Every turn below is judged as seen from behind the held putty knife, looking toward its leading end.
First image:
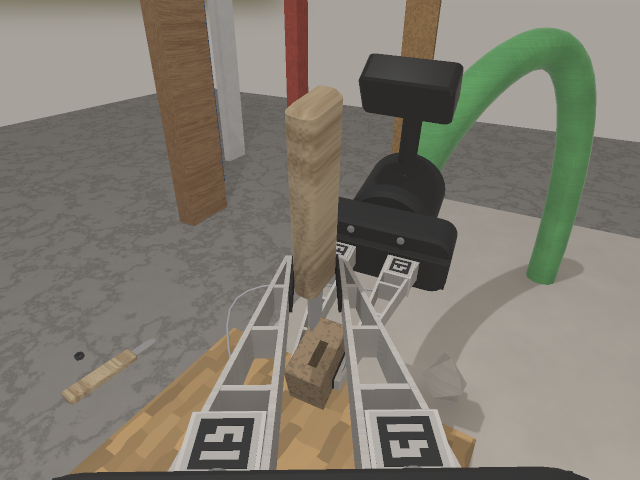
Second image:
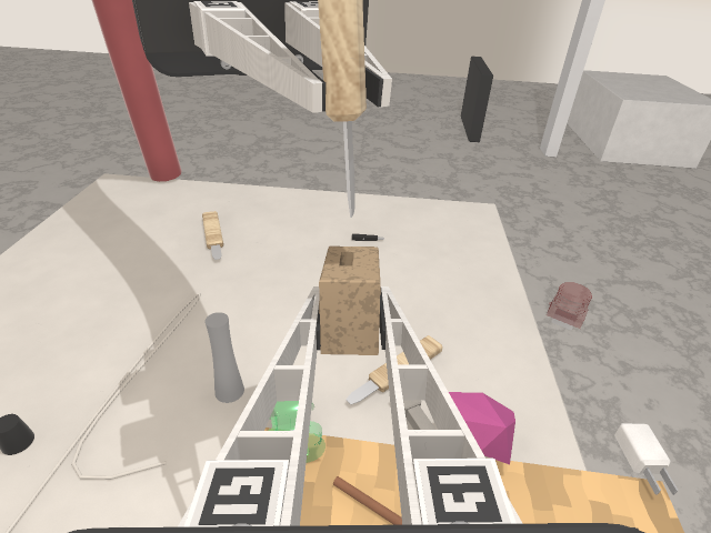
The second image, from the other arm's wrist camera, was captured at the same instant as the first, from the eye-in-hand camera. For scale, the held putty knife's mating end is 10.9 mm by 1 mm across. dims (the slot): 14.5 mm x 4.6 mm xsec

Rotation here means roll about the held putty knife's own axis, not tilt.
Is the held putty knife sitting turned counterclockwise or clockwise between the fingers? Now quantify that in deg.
clockwise, 31 degrees
